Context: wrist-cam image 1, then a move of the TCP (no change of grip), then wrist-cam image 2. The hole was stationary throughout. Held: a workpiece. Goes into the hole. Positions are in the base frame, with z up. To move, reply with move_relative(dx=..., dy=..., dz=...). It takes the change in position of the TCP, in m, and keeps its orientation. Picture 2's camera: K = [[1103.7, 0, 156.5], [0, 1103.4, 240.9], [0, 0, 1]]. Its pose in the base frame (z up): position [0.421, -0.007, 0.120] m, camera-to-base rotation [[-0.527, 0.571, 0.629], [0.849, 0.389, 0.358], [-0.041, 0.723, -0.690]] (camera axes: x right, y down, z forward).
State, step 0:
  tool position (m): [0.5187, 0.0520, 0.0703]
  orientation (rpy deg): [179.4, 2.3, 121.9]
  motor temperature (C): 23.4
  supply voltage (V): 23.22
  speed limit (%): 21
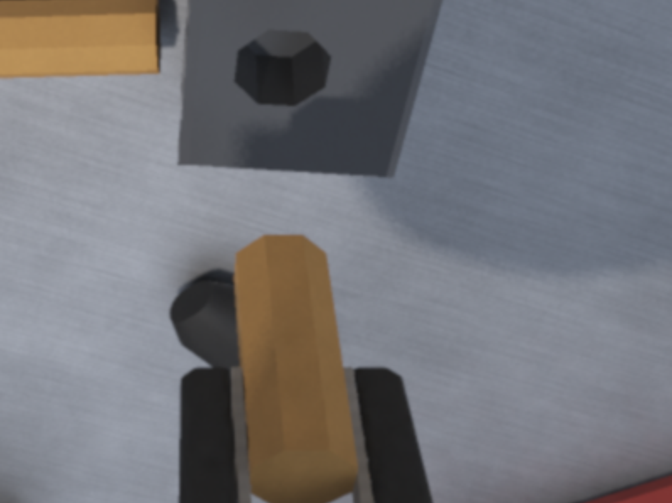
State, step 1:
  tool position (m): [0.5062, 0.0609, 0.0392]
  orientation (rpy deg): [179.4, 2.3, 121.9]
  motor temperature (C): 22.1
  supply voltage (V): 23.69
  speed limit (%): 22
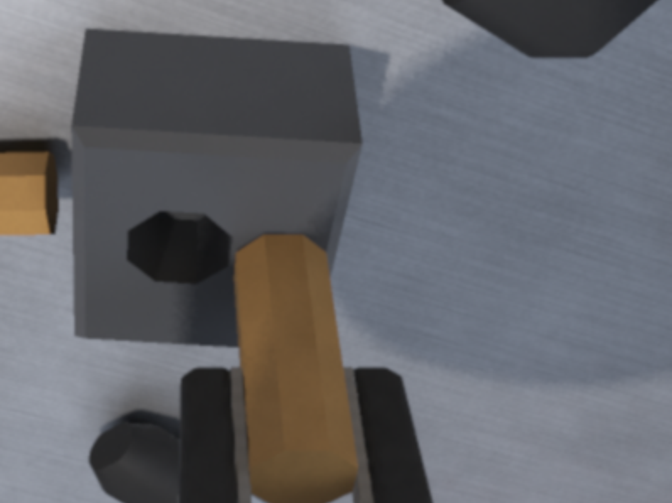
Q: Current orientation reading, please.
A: [179.4, 2.3, 121.9]
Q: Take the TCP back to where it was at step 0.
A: move_relative(dx=0.0125, dy=-0.0089, dz=0.0311)
